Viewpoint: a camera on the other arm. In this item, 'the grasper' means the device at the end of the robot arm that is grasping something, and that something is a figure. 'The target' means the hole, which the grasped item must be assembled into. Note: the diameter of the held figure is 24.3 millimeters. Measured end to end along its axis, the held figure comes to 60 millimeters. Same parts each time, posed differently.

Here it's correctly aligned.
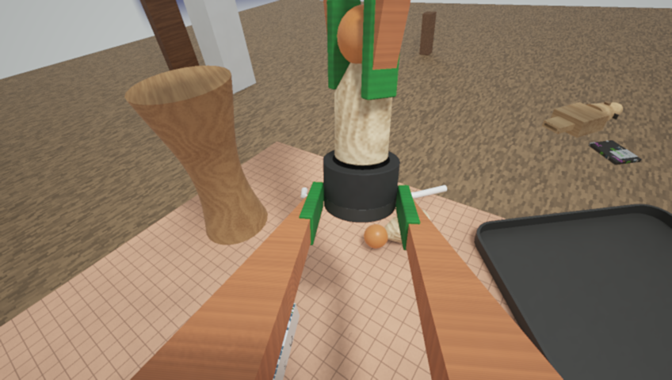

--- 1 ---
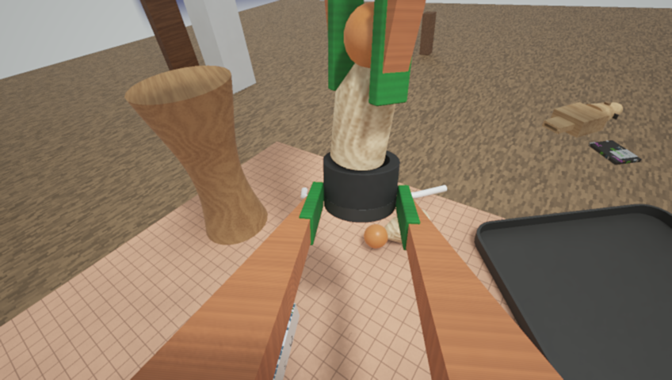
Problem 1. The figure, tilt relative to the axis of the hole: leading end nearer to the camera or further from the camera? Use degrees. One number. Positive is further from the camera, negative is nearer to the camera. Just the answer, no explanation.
+9
